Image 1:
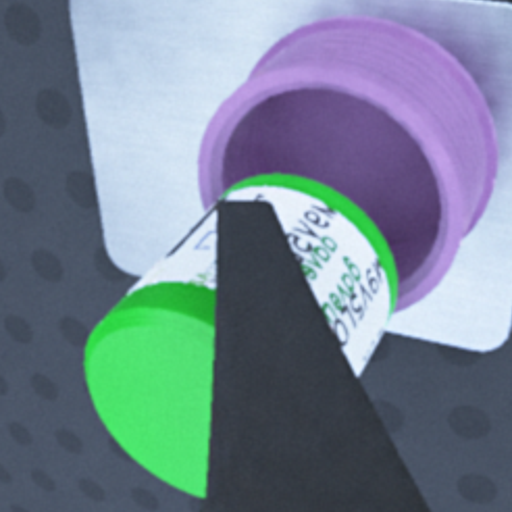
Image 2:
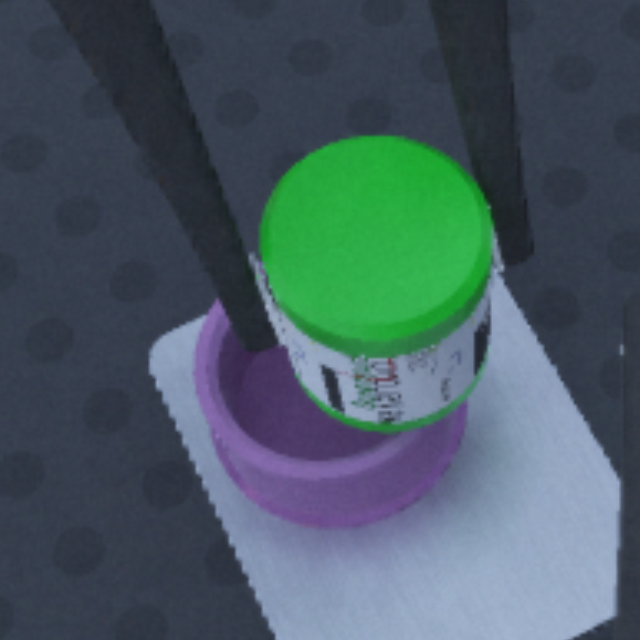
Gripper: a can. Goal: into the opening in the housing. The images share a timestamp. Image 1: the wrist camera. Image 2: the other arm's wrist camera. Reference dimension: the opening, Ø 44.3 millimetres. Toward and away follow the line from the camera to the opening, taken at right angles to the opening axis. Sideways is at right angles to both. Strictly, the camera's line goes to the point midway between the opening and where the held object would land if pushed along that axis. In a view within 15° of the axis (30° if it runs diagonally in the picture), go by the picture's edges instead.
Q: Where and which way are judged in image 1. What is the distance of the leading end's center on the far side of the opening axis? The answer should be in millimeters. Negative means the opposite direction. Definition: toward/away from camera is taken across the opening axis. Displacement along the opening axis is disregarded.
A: 13.9

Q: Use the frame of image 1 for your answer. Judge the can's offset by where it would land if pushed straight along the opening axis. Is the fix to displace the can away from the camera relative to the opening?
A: No

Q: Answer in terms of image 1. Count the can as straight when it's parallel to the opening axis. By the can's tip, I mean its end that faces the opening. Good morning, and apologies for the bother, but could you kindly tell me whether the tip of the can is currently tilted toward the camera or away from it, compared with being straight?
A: Toward

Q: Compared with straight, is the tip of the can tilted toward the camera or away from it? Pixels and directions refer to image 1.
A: The tip is tilted 3° toward the camera.

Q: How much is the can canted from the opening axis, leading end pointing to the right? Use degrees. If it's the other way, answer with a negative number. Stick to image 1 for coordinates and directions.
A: 1
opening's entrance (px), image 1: [324, 202]
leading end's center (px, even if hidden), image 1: [302, 262]
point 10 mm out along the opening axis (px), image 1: [305, 227]
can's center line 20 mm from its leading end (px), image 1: [258, 320]
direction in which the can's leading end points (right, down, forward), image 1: [0.51, -0.56, 0.66]
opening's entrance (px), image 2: [322, 357]
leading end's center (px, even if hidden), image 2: [390, 343]
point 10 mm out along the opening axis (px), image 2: [315, 336]
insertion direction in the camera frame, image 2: [0.00, 0.37, 0.93]
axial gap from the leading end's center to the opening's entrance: 1.1 mm
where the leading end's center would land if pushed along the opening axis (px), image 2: [391, 346]
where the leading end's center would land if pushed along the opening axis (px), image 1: [304, 259]

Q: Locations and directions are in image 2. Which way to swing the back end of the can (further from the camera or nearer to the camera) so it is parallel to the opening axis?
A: further

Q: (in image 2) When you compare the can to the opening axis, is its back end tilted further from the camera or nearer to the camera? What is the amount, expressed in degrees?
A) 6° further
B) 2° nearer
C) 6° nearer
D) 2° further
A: B
